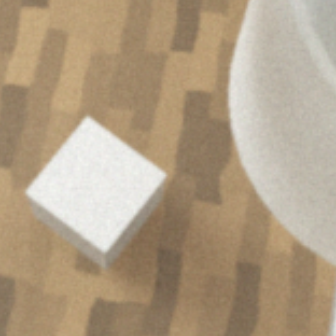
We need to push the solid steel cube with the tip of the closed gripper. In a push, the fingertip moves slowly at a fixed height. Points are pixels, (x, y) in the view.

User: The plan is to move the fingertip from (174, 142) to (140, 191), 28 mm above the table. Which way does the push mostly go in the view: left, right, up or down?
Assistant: down

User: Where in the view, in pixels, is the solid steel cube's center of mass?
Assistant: (97, 196)

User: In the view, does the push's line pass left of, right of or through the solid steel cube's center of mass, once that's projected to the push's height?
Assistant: Right of it

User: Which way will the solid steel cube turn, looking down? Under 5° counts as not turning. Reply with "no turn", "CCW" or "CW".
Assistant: CW
